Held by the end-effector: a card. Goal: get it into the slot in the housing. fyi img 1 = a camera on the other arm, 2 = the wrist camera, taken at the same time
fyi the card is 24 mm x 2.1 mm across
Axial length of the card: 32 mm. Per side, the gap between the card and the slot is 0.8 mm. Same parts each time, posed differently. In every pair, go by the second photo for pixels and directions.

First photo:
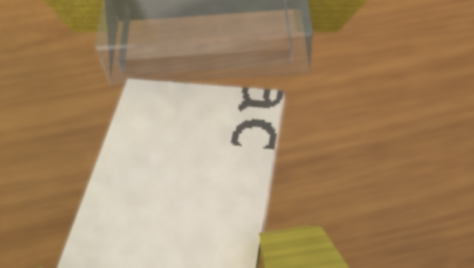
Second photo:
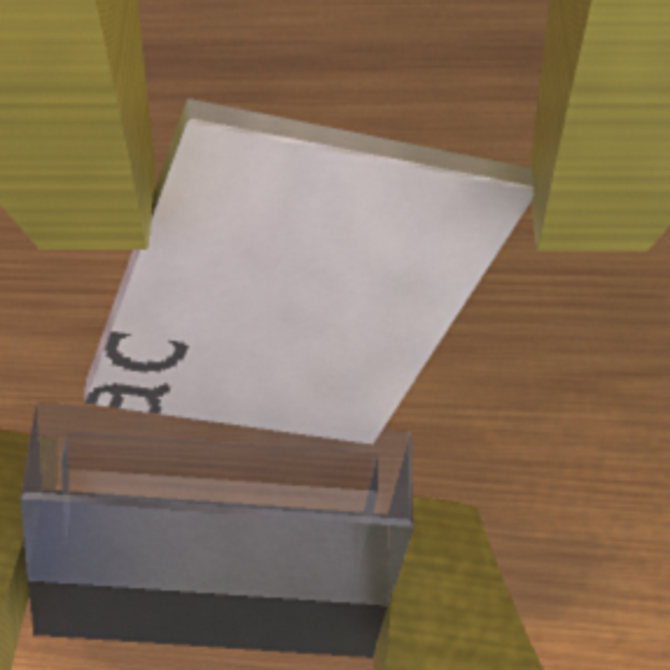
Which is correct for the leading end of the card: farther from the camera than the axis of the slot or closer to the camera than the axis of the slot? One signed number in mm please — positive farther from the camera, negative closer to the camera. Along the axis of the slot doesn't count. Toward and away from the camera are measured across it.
2.7
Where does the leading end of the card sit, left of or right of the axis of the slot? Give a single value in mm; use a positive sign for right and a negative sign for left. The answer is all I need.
0.4
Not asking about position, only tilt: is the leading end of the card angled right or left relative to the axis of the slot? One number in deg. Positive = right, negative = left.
-12
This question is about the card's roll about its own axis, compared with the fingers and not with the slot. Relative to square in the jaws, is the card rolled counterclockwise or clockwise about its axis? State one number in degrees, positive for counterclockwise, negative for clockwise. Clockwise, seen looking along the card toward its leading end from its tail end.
4
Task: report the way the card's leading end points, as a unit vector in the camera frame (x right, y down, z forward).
[-0.31, 0.59, 0.75]

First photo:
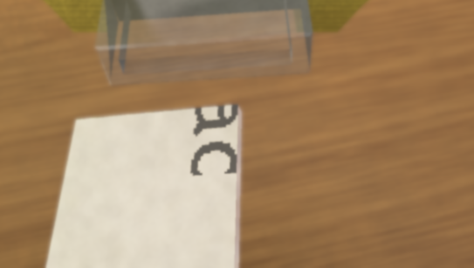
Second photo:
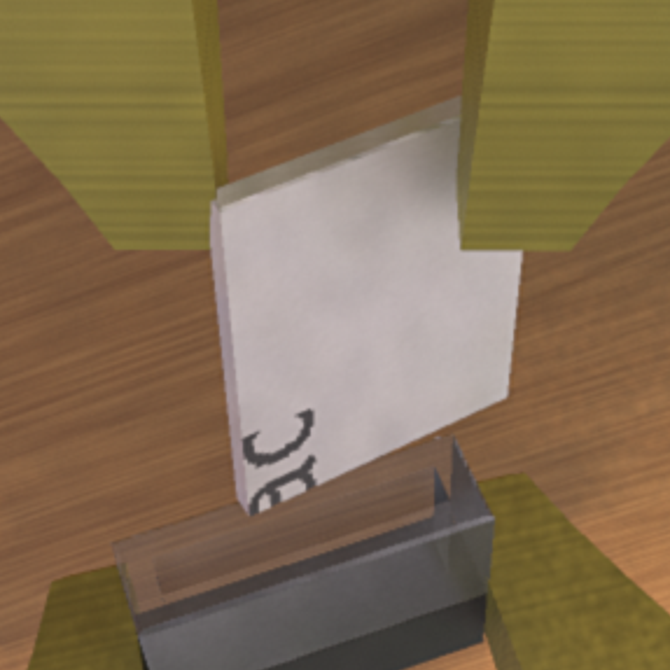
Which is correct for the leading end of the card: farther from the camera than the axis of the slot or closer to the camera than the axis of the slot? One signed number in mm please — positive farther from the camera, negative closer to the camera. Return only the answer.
1.8
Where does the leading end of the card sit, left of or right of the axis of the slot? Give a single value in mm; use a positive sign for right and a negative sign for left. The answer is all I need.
6.6
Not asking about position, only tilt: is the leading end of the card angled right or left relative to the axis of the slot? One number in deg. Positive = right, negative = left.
-2
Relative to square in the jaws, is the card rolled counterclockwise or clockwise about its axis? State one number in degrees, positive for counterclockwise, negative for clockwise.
30
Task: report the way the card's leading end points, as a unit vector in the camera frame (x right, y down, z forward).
[0.03, 0.69, 0.73]

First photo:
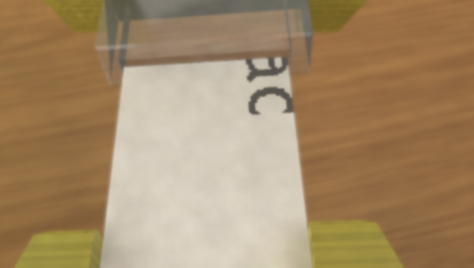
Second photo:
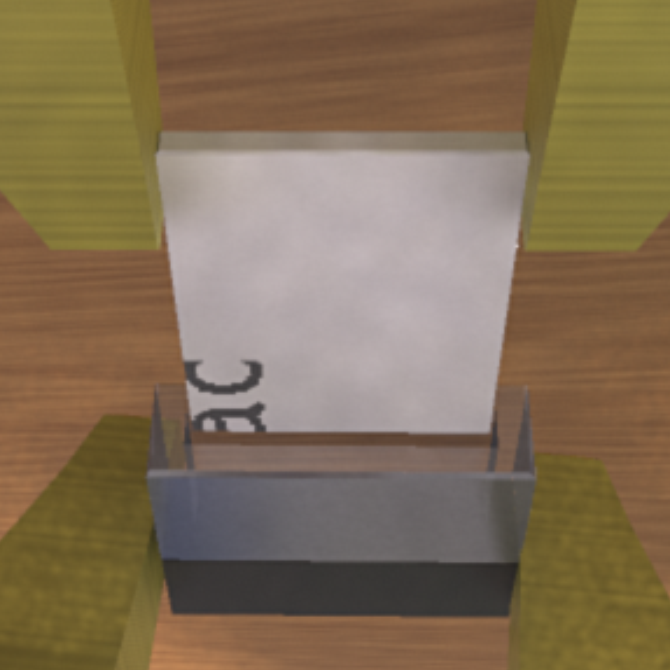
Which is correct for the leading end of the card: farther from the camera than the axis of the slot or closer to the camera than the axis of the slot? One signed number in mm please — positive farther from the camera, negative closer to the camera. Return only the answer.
0.0
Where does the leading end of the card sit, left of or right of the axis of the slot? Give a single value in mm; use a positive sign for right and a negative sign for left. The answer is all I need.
0.0
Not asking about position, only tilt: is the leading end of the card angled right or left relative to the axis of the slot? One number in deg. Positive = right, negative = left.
0
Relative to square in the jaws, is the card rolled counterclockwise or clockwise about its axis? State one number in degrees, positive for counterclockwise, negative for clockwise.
0
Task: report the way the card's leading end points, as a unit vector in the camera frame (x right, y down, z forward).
[0.02, 0.62, 0.79]
